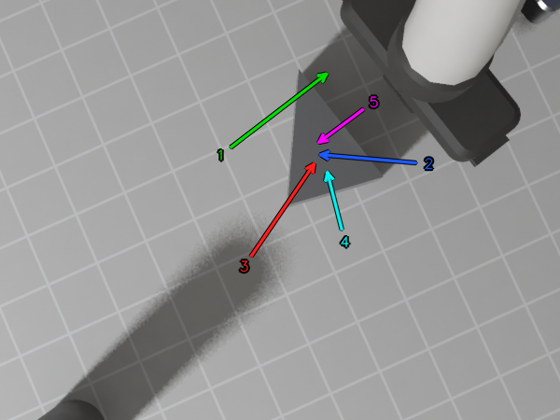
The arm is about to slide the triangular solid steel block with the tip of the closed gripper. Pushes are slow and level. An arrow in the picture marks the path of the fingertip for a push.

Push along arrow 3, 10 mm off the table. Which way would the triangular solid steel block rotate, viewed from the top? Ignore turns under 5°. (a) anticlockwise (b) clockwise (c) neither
c
